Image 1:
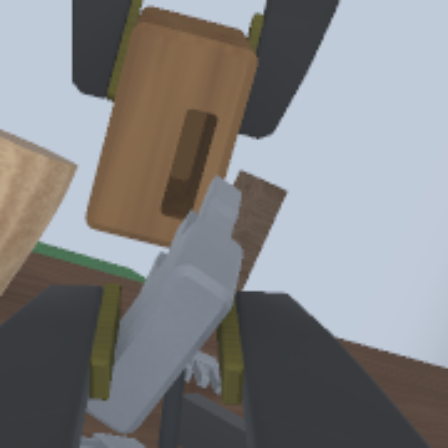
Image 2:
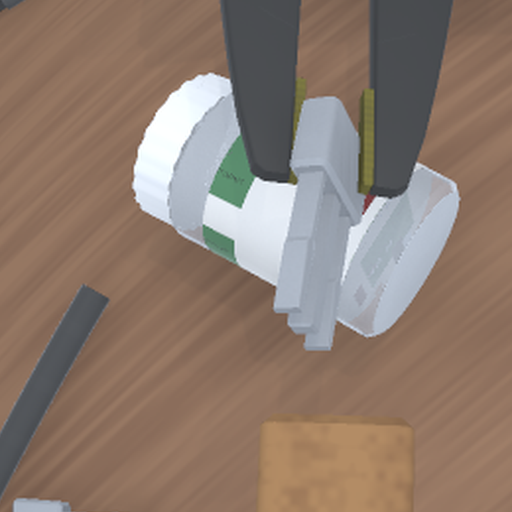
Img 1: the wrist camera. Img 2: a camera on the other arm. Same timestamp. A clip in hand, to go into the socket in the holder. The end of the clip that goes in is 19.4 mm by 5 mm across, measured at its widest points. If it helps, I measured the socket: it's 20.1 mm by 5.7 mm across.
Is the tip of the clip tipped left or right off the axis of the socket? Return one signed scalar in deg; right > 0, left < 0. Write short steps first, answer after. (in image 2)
Tip at (303, 330)
30 mm back along its center line: (326, 197)
If it were straight, that would be at (309, 190)
The difference has a component of 17.7 px right
At about 5.15 px/mm, that's 17.7 / 5.15 = 3.4 mm
Its rear end leans asin(3.4 / 30) = 7° that way, so its tip points left
Answer: -7
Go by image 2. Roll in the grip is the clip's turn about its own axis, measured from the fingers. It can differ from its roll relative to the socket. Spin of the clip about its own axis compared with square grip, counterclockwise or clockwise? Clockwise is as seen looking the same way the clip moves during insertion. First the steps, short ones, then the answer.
Across its tip, its midline runs from (290, 330) to (315, 330)
Square in the fingers, that would run from (289, 327) to (316, 333)
So it's rolled about 32° clockwise
Answer: Clockwise
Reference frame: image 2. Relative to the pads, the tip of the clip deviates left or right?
Left
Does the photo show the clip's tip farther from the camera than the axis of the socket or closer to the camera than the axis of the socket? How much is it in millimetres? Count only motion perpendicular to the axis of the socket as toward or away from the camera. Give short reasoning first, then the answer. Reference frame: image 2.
Image 2: tip at (303, 330), socket at (311, 448)
Image 1: tip at (198, 226), socket at (188, 165)
Let g be the gap along the axis, d the offset away from image 2's camera, and s the offset to the right in image 2
s ≈ -2.3 mm
In image 2 it looks 21.6 mm out along the axis: 0.97 g - 0.24 d = 21.6
In image 1 it looks 9.7 mm out along the axis: 0.23 g + 0.94 d - 0.24 s = 9.7
Solving: g = 23.3 mm, d = 4.0 mm
Answer: Farther, 4.0 mm
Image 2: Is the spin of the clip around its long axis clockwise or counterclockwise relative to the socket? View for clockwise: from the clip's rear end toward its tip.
Clockwise
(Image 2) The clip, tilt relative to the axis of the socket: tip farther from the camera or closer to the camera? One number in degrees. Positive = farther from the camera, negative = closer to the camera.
-3
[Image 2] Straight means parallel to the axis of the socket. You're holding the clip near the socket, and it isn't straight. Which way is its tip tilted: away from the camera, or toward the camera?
toward
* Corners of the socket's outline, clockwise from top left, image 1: (187, 107), (219, 115), (189, 222), (158, 214)
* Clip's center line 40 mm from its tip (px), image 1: (162, 330)
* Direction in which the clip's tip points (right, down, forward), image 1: [0.13, -0.36, 0.93]
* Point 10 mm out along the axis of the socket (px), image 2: (313, 392)
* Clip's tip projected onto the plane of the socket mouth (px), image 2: (298, 453)
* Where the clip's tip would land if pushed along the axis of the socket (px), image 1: (196, 189)
